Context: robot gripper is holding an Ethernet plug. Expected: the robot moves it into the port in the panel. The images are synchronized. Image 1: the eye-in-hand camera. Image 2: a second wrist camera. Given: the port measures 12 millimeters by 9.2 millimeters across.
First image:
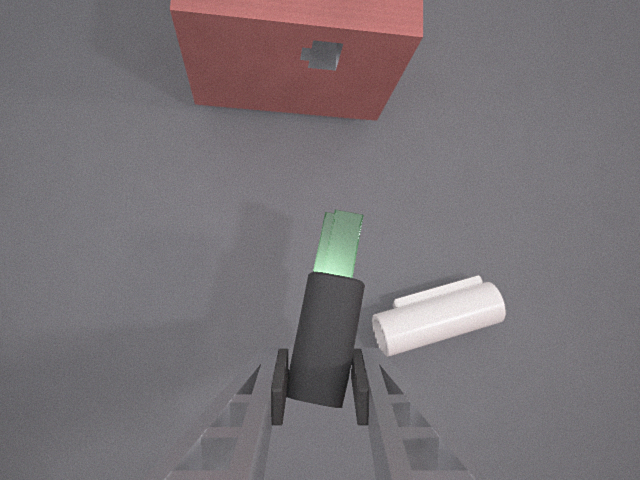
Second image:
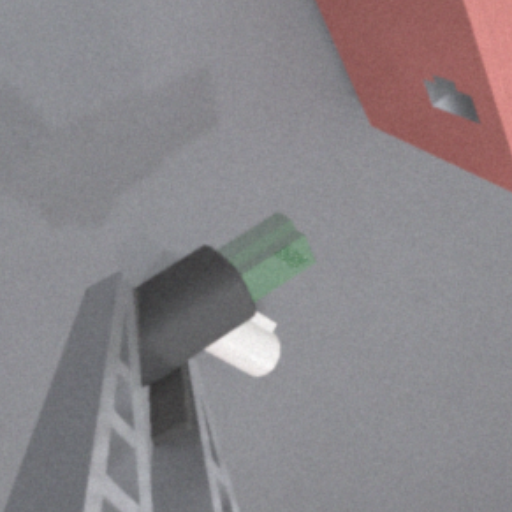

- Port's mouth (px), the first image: (324, 56)
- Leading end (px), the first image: (348, 218)
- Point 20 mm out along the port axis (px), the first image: (321, 135)
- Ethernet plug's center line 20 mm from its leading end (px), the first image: (332, 301)
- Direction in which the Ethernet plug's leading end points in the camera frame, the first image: [0.19, -0.96, 0.22]
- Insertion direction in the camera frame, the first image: [0.04, -0.98, 0.19]
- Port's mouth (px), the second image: (451, 101)
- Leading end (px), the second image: (294, 237)
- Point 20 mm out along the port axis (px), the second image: (370, 165)
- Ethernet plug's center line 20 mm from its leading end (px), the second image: (209, 291)
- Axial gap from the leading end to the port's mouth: 38 mm
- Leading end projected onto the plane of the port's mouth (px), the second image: (438, 121)
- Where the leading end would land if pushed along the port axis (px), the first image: (352, 72)
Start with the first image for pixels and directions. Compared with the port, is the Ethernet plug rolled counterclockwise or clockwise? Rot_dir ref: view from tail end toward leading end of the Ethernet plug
Counterclockwise
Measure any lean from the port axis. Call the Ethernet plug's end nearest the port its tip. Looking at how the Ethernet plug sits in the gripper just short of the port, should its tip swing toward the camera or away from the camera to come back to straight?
Its tip should swing 2° toward the camera.
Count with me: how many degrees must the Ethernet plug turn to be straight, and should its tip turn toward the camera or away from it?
2 degrees, toward the camera.
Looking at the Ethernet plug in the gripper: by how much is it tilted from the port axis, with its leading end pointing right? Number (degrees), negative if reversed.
9
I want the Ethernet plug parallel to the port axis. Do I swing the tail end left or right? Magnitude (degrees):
9 degrees right
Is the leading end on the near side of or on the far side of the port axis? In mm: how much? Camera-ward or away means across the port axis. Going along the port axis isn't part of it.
7 mm to the far side
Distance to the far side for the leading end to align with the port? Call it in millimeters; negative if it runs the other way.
-7
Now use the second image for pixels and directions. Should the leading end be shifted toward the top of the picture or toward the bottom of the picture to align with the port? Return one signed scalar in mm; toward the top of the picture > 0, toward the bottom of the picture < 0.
2
